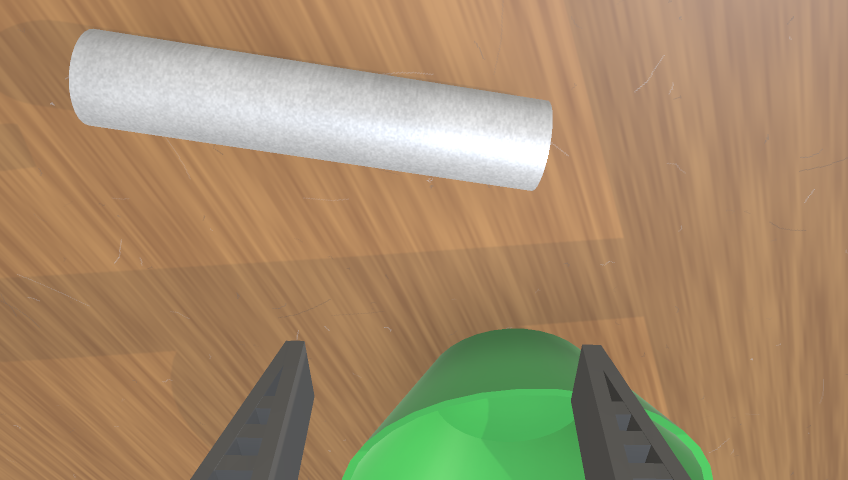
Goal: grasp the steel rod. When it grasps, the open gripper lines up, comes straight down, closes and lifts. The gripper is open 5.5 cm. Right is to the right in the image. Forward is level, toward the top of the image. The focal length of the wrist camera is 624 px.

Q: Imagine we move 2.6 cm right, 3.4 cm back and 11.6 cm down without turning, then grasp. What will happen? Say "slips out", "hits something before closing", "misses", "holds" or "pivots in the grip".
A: misses

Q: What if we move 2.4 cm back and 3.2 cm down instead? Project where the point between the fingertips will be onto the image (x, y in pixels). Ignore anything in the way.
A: [439, 339]

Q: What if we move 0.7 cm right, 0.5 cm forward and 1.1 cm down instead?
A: [474, 317]

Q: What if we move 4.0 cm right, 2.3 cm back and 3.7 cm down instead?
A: [586, 325]

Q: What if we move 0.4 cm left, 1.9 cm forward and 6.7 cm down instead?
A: [431, 137]

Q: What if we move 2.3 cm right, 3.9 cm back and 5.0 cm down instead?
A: [515, 332]

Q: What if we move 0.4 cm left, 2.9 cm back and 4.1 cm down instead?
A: [426, 328]

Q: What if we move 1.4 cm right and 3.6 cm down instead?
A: [496, 264]
